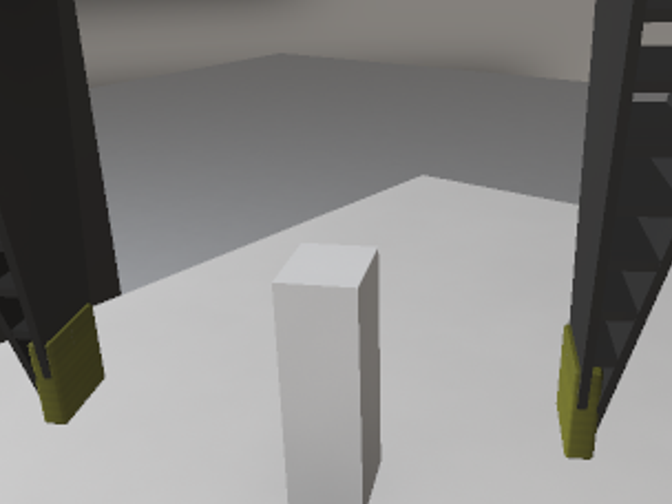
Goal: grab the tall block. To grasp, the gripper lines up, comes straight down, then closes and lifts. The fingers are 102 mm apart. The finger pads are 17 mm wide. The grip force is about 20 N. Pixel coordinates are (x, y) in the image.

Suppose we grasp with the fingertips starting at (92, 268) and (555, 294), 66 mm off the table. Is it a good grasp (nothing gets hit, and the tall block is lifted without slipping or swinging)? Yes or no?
No
